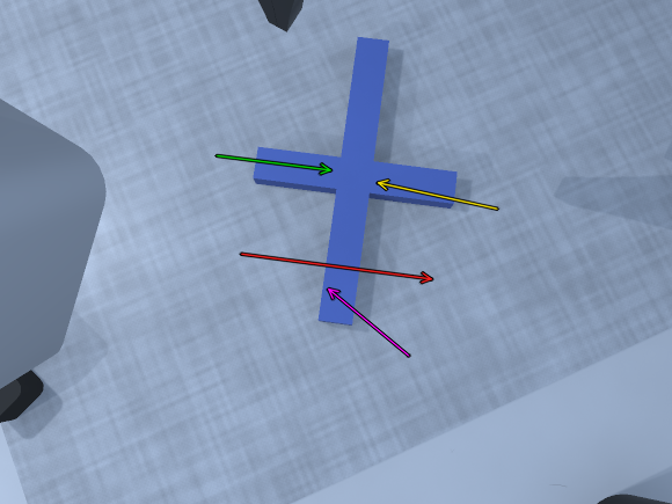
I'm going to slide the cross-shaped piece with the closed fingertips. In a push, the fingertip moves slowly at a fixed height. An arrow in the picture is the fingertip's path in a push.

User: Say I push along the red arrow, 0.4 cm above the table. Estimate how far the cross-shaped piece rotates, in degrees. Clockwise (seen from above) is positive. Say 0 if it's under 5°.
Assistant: -39
